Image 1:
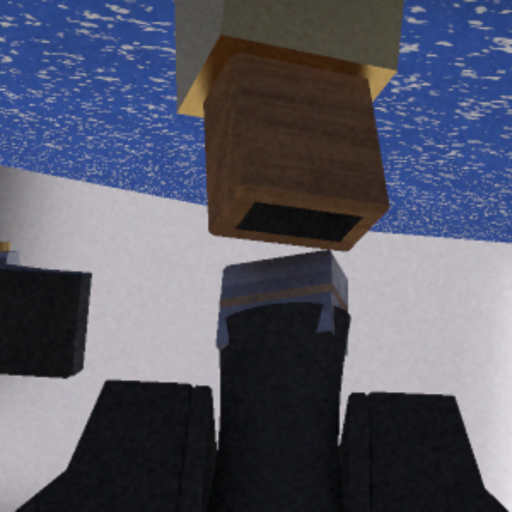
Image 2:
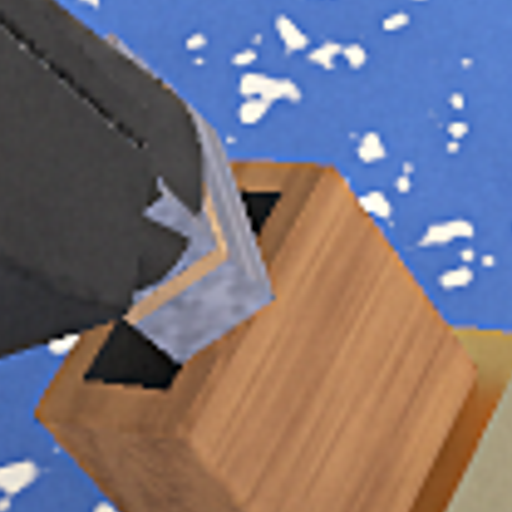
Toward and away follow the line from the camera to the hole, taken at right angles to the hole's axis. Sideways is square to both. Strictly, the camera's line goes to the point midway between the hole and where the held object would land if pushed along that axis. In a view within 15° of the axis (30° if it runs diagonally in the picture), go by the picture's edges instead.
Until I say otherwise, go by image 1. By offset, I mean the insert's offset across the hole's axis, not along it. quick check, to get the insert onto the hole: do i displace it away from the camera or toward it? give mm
toward the camera, 3.4 mm

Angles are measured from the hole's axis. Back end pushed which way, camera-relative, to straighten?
Away from the camera.

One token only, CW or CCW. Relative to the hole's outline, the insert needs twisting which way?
CW

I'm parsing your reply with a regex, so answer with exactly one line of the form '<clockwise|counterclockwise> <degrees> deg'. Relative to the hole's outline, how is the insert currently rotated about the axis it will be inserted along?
counterclockwise 43 deg

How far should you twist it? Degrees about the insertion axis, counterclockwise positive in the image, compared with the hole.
-43

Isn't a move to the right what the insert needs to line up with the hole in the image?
Yes

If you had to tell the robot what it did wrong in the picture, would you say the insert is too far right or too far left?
I'd say it's too far left.

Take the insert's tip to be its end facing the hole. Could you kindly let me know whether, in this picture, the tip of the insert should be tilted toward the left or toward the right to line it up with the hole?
The tip should be tilted toward the left.

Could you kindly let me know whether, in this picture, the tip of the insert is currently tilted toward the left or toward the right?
The tip is tilted toward the right.

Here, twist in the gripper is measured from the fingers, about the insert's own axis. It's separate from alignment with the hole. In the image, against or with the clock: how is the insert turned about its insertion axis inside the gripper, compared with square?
against the clock

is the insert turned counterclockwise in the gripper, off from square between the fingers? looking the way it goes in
yes
